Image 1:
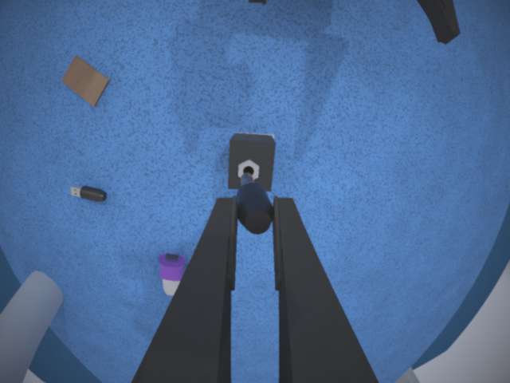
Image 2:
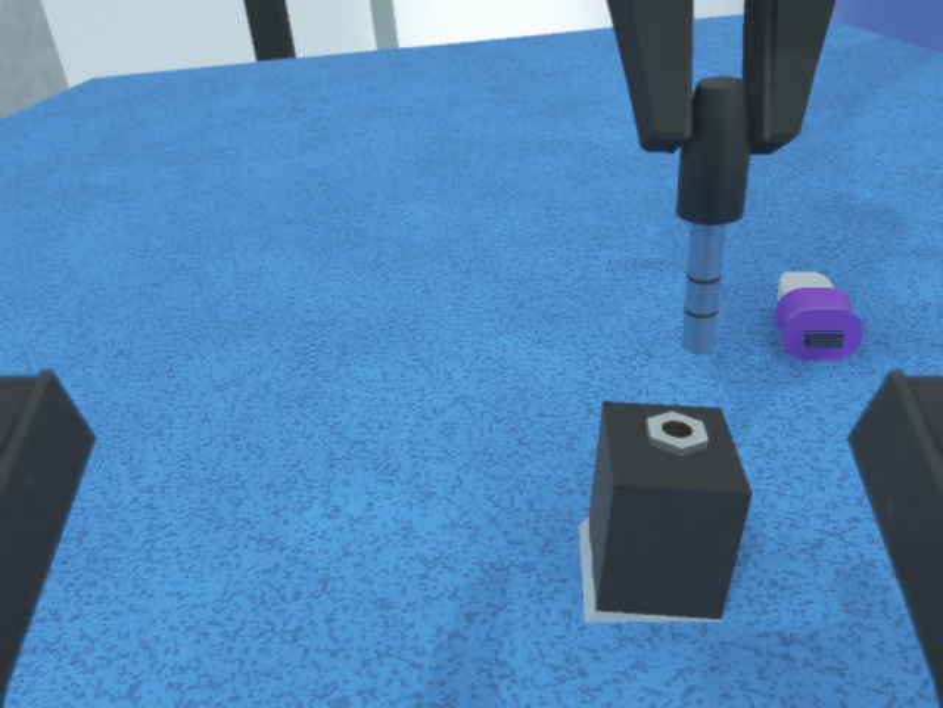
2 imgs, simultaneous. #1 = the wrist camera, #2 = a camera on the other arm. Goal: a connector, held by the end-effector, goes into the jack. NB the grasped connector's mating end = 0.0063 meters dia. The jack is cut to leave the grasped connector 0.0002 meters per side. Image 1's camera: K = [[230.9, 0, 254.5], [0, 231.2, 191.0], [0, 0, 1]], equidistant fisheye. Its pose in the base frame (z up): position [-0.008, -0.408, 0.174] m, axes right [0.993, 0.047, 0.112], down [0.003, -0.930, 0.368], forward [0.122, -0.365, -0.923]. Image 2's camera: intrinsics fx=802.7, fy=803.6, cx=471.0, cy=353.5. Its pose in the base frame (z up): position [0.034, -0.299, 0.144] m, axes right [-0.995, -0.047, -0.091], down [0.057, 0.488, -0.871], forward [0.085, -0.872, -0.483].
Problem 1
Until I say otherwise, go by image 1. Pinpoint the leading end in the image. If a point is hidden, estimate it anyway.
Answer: (246, 178)

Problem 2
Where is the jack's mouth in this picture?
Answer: (248, 171)

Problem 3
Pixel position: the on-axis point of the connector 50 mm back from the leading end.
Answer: (256, 218)

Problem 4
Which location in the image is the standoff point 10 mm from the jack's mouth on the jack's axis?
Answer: (248, 176)

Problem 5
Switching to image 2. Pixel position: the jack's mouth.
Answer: (677, 429)

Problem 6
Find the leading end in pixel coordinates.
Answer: (697, 348)

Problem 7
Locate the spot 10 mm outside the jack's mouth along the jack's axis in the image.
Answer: (684, 390)

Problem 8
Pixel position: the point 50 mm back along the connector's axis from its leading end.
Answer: (719, 102)

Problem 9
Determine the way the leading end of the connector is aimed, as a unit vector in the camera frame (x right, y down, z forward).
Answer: [0.08, 0.84, 0.54]

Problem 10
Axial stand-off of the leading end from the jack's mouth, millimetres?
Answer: 21.8 mm

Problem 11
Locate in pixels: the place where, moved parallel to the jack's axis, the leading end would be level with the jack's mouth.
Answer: (681, 436)

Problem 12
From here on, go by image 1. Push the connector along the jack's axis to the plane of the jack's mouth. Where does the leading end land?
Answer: (247, 167)

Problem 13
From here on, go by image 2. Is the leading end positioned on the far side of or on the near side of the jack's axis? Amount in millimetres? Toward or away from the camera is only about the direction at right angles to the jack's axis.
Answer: Near side, 2.4 mm

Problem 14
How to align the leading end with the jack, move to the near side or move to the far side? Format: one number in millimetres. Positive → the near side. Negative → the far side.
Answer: -2.4

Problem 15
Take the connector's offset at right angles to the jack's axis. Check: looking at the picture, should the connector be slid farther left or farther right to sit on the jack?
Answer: Farther left

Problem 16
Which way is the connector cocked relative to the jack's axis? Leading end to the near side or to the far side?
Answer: Far side

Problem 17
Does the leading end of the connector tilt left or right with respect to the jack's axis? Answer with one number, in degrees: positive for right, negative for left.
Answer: 4

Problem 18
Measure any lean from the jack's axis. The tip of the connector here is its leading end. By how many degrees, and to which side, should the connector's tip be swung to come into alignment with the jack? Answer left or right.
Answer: 4 degrees, left
